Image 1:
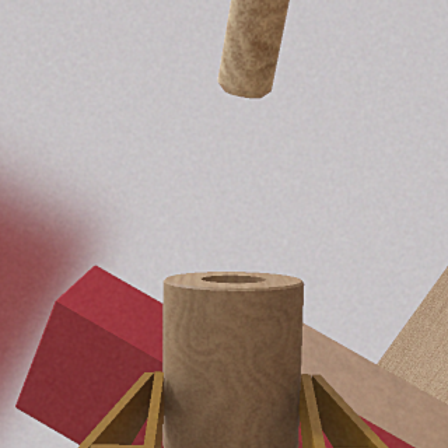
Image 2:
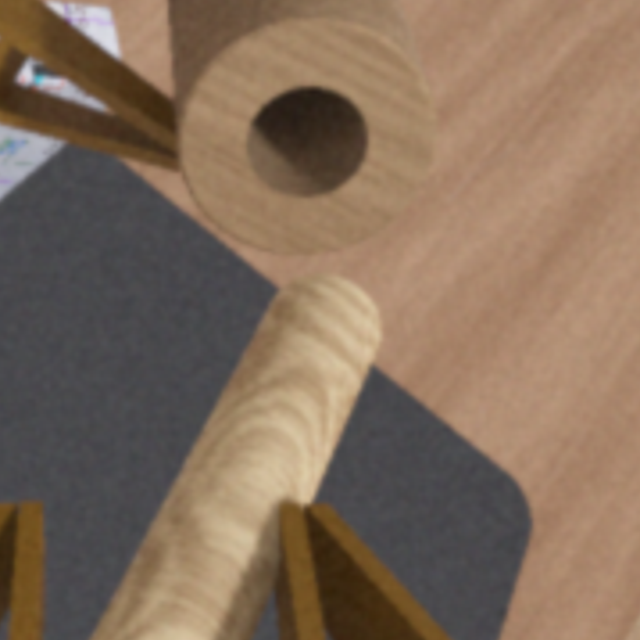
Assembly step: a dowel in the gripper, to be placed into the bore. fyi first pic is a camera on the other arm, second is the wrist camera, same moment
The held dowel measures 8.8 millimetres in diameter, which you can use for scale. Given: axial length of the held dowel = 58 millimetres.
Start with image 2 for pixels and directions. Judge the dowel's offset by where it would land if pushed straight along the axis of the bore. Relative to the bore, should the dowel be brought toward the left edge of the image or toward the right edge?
It should be brought toward the right edge.
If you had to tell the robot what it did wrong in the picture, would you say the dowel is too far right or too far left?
I'd say it's too far left.
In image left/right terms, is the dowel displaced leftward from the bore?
Yes
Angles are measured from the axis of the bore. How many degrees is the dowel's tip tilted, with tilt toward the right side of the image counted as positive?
18°
